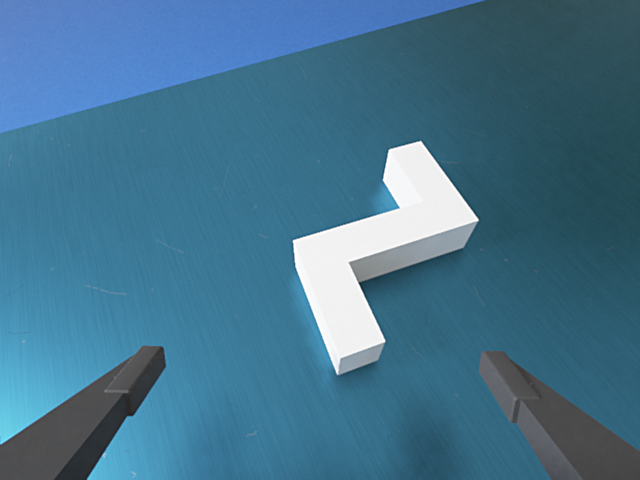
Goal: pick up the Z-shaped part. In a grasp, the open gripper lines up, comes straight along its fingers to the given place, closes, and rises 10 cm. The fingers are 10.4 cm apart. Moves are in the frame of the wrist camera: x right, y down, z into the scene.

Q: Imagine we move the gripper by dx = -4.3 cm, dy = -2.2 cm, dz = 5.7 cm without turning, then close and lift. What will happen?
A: A finger hits the Z-shaped part on the way in.

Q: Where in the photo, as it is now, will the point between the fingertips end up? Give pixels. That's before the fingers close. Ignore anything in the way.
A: [231, 276]

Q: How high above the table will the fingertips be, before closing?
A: 1.5 cm

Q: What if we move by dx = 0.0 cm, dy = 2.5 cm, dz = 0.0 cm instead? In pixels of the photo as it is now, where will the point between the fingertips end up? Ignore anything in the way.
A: [322, 434]

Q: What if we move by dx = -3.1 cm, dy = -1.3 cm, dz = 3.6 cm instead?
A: [247, 302]

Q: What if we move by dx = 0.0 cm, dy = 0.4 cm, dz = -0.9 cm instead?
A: [322, 380]

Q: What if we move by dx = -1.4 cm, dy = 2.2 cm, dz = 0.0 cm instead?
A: [280, 425]

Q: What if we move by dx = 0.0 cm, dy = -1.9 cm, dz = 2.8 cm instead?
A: [321, 290]
